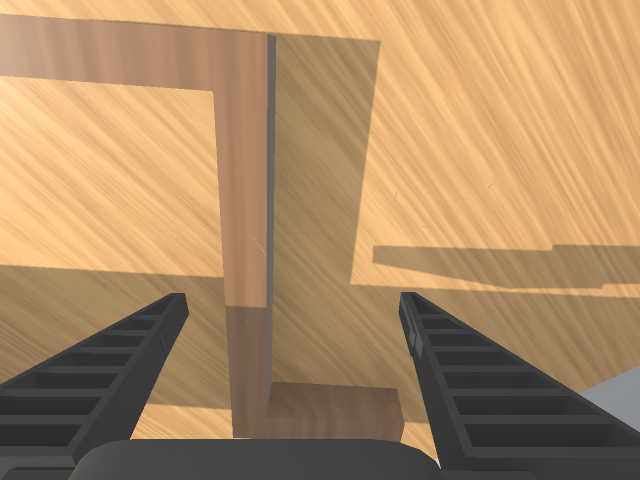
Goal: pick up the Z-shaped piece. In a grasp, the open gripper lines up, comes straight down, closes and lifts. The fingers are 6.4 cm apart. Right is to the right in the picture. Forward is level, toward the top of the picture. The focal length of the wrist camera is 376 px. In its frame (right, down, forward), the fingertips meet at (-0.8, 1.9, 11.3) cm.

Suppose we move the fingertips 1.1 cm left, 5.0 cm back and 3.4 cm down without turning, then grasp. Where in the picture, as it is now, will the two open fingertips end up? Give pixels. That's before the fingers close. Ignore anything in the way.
(204, 349) and (349, 349)

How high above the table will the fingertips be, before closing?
0.7 cm

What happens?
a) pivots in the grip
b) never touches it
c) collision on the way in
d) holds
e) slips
d
